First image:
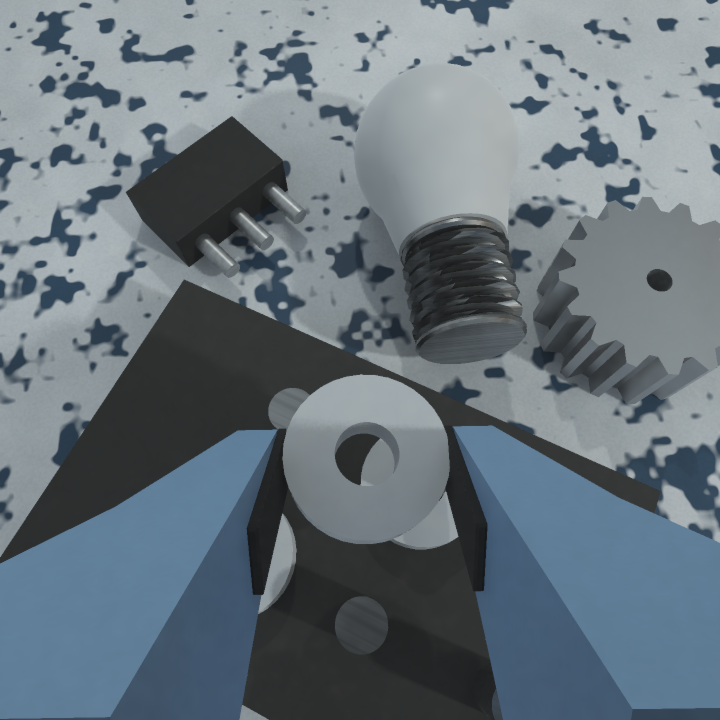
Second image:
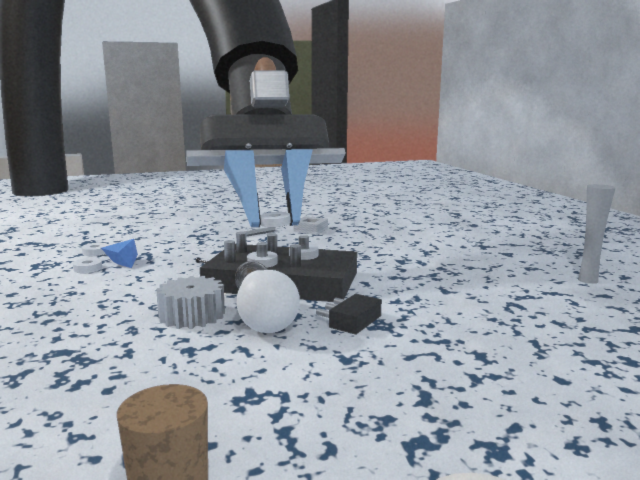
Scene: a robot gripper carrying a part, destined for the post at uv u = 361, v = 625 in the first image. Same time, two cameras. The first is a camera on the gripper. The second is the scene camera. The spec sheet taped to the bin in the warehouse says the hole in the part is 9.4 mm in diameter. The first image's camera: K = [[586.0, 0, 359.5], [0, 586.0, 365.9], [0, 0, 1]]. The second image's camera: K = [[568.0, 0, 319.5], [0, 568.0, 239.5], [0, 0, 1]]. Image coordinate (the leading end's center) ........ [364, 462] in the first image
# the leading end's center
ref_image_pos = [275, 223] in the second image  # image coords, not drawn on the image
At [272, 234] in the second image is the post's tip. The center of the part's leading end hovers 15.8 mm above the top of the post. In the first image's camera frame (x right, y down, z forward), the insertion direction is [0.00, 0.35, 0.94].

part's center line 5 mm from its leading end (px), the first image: [366, 456]
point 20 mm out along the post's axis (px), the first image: [362, 633]
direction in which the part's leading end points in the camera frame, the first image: [-0.05, 0.36, 0.93]
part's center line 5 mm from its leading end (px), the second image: [275, 217]
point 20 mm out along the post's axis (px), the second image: [271, 211]
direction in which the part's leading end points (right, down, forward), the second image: [0.05, 0.96, 0.29]
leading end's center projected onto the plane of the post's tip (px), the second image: [275, 242]
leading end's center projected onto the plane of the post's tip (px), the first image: [363, 480]
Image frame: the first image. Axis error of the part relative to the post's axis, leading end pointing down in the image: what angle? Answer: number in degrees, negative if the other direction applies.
0.2
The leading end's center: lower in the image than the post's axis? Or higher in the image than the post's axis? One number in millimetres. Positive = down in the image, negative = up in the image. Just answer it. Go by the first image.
-24
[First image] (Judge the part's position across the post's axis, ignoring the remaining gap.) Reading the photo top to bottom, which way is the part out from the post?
Toward the top
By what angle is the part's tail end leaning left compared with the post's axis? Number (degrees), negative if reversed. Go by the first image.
-3.1
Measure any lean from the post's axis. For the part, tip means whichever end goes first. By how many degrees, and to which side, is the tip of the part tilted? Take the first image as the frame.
3.1° to the left
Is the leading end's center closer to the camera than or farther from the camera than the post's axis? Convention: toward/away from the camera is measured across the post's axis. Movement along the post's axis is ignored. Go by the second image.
closer
